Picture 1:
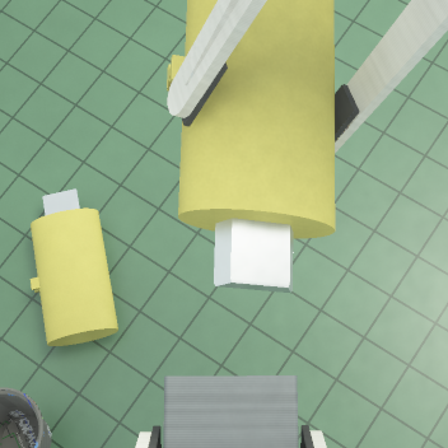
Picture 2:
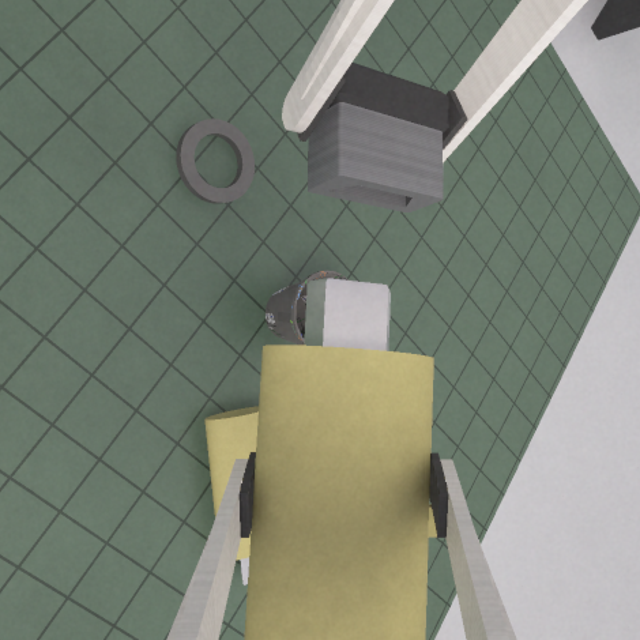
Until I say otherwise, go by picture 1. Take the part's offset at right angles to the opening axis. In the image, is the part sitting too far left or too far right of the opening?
Right
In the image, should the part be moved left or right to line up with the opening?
Left
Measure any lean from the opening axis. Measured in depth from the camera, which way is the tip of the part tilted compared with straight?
Toward the camera
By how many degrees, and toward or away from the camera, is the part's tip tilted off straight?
1.9 degrees, toward the camera.
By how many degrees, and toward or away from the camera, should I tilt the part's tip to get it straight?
1.9 degrees, away from the camera.
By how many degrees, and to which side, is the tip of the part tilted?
1.6° to the left
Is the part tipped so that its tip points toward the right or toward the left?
Its tip points toward the left.
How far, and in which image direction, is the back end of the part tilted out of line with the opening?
1.6° to the right
